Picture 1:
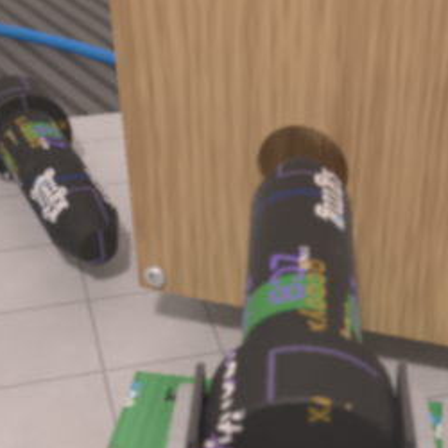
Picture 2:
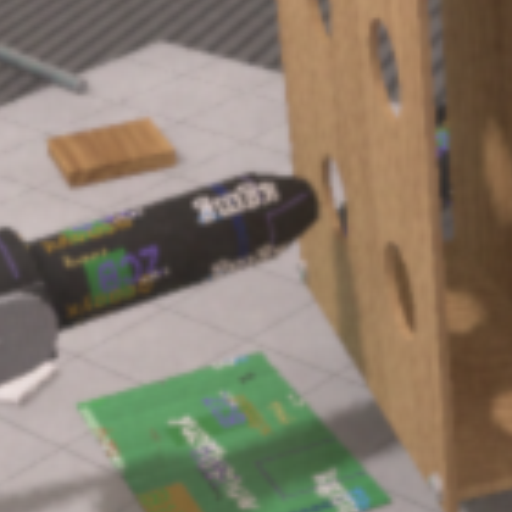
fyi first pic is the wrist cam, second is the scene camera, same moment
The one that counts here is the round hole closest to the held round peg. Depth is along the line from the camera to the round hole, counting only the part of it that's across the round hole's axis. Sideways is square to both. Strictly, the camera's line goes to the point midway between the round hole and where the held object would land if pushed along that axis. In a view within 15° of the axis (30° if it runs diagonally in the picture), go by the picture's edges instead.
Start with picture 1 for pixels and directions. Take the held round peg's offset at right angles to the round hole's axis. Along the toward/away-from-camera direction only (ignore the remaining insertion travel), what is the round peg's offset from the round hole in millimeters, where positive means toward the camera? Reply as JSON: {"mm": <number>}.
{"mm": 2.4}

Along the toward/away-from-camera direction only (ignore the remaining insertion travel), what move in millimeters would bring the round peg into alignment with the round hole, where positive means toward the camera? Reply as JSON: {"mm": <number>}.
{"mm": -2.4}

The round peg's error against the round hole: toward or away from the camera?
Toward

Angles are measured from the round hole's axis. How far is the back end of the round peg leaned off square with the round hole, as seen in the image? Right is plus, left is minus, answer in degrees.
14°

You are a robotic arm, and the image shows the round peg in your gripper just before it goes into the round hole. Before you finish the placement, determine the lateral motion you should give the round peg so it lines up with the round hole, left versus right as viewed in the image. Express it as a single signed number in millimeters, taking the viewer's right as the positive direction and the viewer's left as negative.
-0.8 mm

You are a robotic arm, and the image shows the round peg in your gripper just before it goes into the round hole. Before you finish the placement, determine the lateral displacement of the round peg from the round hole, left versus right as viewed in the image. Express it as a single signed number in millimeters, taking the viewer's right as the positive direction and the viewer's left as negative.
+0.8 mm
